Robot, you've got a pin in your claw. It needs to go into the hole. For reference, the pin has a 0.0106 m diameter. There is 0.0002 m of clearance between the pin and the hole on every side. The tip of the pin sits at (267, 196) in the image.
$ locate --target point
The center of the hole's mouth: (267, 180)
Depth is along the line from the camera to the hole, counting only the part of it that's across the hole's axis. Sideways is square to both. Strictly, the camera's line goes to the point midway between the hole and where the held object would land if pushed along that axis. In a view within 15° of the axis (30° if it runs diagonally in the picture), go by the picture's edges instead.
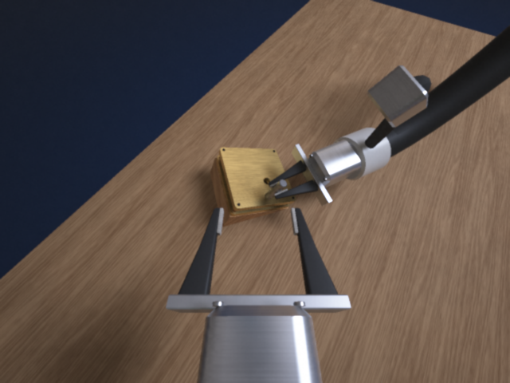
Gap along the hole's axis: 3.8 mm
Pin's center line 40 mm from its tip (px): (283, 183)
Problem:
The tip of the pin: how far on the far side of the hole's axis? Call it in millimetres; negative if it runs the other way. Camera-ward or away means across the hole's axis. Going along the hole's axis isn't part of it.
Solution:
-24.4
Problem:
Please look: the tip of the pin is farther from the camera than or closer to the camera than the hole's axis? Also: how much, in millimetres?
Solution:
Closer, 24.4 mm
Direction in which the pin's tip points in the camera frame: [-0.40, 0.43, 0.81]
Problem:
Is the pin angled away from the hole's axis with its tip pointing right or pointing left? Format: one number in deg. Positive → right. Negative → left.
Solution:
-3.2
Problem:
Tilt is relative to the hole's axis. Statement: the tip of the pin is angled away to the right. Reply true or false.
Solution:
false
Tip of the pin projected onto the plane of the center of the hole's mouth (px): (266, 197)
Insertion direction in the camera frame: [-0.37, 0.48, 0.80]
